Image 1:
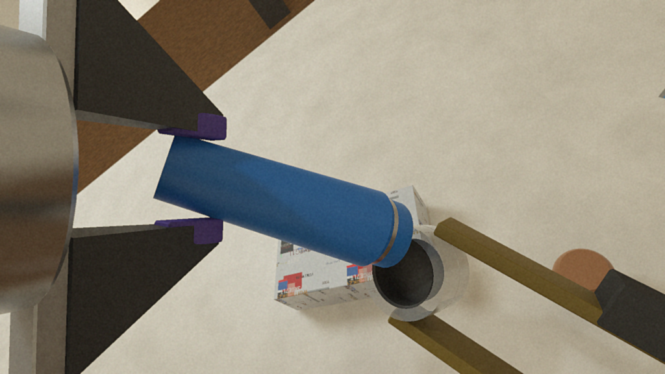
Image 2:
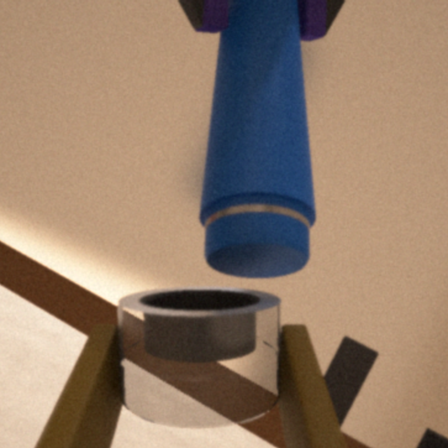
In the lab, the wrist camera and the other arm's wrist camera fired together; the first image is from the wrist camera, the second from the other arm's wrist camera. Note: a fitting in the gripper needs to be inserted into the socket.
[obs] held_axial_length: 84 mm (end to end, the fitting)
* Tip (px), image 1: (392,235)
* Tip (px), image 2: (256,262)
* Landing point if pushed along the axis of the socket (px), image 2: (256,294)
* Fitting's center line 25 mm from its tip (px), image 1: (336,218)

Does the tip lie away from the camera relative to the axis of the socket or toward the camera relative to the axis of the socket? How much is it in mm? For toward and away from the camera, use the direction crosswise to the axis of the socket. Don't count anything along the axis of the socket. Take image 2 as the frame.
Away, 7 mm

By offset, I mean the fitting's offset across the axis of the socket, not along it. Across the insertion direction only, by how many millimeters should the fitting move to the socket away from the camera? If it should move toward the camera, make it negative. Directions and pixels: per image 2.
-7 mm
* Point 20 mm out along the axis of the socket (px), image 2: (199,212)

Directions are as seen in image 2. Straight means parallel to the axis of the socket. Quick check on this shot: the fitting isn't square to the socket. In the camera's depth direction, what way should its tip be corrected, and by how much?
Away from the camera, 27°

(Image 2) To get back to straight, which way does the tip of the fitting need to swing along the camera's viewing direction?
Away from the camera
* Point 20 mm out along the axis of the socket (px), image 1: (371,277)
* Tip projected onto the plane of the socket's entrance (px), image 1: (402,234)
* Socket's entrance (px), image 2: (200,299)
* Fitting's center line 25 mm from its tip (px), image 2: (257,171)

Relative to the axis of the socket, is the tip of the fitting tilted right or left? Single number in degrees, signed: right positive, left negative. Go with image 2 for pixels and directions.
-1
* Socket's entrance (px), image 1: (400,272)

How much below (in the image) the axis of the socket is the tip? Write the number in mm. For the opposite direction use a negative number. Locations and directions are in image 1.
-15

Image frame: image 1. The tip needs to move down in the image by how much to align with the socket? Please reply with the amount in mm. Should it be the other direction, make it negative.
15
